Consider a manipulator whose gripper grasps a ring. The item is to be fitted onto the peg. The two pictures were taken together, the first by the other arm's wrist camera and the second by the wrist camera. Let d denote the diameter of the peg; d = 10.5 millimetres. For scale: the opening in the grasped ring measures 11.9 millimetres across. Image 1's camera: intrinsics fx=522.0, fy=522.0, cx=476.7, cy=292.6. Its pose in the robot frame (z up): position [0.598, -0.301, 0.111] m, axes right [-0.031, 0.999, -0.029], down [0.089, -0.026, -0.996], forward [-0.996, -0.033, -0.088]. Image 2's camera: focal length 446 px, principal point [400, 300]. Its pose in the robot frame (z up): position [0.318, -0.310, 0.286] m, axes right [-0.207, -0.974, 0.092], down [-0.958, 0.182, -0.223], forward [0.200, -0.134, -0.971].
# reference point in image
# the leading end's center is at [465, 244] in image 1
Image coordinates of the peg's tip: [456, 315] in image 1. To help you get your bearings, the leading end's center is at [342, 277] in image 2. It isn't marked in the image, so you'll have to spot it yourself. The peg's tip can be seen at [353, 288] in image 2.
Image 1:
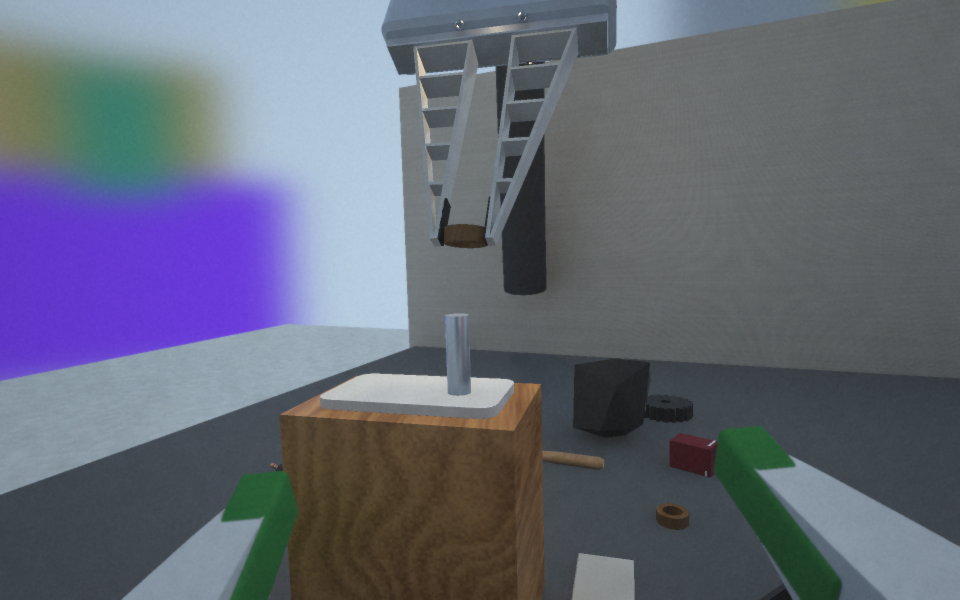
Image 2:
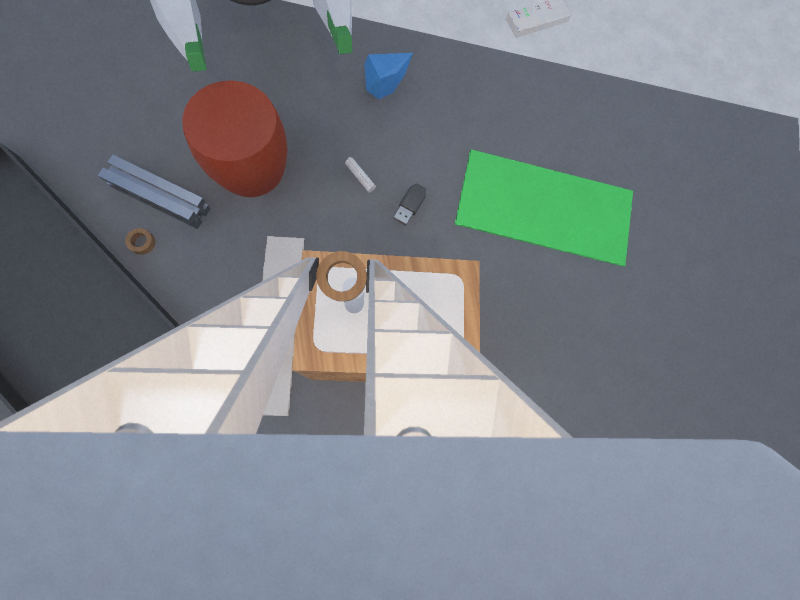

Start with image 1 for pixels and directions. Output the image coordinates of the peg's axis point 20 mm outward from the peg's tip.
[455, 269]
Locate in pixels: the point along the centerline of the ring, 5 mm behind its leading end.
[466, 233]
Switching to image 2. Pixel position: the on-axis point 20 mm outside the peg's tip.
[353, 276]
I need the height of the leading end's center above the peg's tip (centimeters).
3.08
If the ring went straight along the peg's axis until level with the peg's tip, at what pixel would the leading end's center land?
[344, 295]
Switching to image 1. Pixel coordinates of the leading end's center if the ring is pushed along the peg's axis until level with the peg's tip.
[467, 314]
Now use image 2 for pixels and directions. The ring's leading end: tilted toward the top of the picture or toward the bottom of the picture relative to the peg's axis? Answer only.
Up
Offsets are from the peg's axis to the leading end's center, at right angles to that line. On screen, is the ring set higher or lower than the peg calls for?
lower
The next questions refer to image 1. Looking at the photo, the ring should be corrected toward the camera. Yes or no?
Yes
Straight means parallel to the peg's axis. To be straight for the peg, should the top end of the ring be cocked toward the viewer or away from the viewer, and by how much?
Toward the viewer, 9°
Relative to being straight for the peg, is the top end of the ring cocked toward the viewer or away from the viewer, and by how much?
Away from the viewer, 9°
